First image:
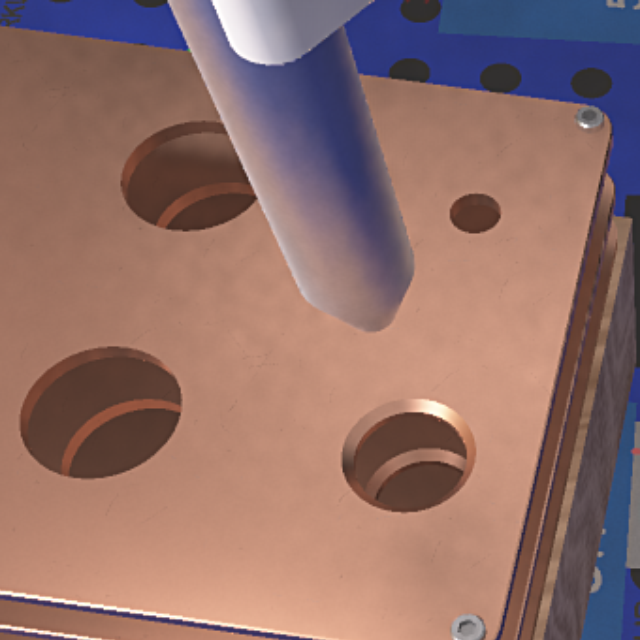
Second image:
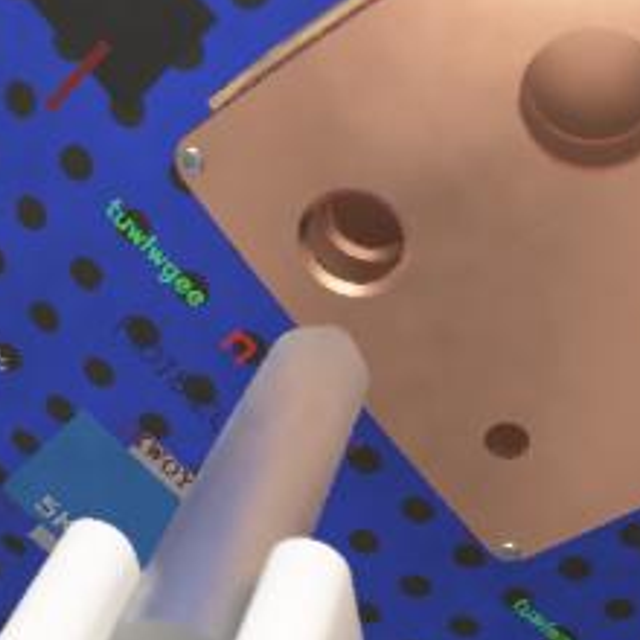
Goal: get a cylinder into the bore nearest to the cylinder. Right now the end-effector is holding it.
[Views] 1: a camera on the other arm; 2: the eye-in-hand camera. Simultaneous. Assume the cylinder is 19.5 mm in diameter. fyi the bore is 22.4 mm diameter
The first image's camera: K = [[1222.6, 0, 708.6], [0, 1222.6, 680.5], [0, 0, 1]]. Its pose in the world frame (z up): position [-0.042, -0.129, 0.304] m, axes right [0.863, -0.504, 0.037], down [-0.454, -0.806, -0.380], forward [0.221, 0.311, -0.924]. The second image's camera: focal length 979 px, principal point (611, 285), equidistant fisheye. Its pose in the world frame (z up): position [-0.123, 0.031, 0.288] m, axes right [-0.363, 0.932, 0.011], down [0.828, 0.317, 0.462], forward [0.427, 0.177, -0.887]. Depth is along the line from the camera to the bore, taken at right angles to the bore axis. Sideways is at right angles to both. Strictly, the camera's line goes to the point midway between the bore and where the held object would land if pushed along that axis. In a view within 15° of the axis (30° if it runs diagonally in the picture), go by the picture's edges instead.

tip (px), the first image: (372, 312)
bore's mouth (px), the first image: (408, 454)
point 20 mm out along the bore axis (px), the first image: (388, 394)
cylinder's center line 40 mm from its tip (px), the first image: (304, 134)
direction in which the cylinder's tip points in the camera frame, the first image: [-0.02, 0.35, 0.94]
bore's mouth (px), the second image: (354, 243)
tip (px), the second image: (332, 343)
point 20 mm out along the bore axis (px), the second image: (332, 285)
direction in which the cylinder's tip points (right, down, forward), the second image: [0.00, -0.43, 0.90]
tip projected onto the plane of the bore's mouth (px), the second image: (370, 260)
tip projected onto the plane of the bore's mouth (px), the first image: (411, 431)
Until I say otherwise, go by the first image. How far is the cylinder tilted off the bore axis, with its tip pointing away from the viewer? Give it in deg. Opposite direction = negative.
1
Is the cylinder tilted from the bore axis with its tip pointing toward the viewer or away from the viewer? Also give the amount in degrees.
away, 1 deg
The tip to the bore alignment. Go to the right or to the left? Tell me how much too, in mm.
left, 2 mm
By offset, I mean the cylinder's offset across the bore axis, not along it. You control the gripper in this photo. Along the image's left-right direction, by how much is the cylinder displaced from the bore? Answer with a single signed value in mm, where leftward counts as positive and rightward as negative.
-2 mm
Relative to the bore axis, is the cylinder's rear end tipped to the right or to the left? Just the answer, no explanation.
left
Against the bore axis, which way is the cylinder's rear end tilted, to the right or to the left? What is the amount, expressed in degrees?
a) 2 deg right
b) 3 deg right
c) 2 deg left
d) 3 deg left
c
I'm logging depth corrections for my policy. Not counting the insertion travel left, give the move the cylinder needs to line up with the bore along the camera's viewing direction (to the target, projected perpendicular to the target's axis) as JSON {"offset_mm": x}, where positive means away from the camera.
{"offset_mm": -5}
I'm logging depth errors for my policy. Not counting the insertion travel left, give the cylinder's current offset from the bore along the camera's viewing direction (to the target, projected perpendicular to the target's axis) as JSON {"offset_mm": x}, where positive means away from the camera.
{"offset_mm": 5}
